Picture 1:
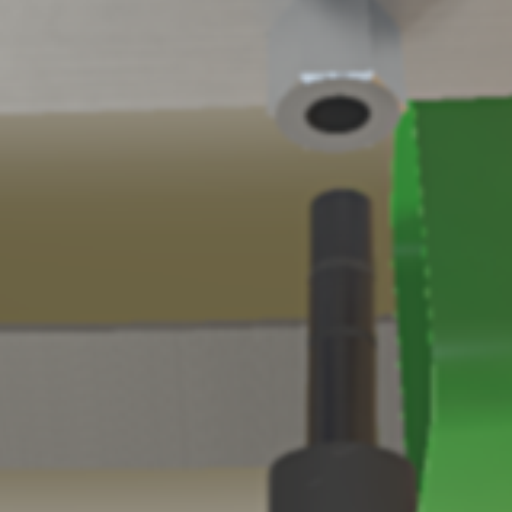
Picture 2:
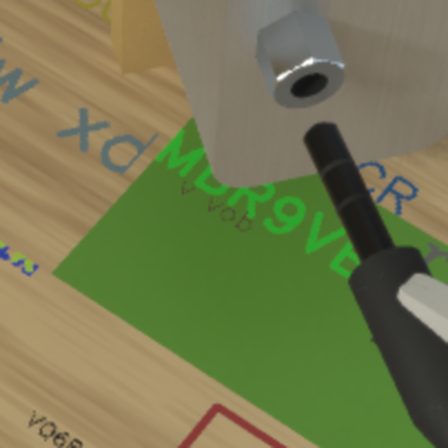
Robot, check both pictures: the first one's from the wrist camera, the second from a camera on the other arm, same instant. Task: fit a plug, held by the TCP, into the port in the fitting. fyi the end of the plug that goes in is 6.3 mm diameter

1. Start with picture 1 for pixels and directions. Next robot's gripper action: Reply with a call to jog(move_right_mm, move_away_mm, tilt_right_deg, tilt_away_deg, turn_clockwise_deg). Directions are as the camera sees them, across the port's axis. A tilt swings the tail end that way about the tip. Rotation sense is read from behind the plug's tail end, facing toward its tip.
jog(0.1, -1.3, 2, 3, 0)
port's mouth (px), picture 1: (337, 114)
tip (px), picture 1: (341, 200)
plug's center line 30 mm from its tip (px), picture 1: (341, 475)
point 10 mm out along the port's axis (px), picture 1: (342, 197)
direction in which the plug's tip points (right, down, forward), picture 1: [0.02, -0.68, 0.73]
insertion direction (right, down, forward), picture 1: [-0.02, -0.72, 0.69]
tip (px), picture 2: (318, 130)
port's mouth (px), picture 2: (309, 85)
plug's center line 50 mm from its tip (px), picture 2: (433, 370)
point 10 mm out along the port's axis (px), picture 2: (326, 131)
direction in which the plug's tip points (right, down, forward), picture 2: [-0.30, -0.81, 0.51]
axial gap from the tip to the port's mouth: 10 mm
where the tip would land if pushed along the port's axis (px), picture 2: (301, 86)
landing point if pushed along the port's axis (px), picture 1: (337, 122)
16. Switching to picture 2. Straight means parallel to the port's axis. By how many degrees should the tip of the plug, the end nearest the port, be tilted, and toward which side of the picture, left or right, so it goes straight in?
4° to the right
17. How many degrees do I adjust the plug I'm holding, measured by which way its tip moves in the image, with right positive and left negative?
4°
